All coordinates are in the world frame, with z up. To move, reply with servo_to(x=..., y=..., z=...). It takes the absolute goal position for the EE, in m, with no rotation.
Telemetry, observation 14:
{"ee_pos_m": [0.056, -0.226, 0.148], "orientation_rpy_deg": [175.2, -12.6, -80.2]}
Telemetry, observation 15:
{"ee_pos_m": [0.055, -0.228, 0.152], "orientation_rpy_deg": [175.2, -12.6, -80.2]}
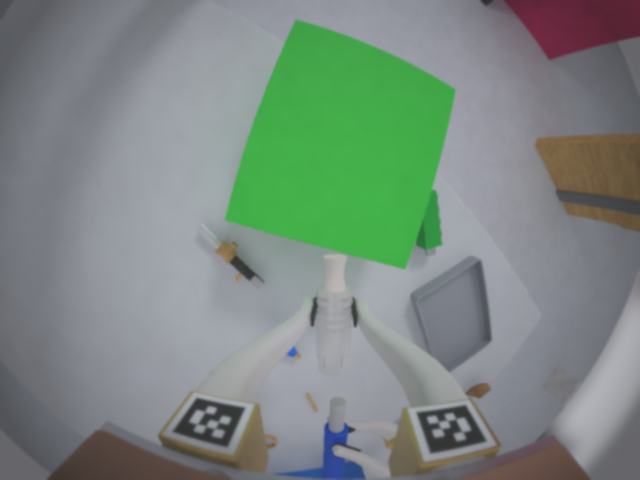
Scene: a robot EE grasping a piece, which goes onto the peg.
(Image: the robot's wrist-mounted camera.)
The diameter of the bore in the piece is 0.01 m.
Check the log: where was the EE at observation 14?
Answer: [0.056, -0.226, 0.148]
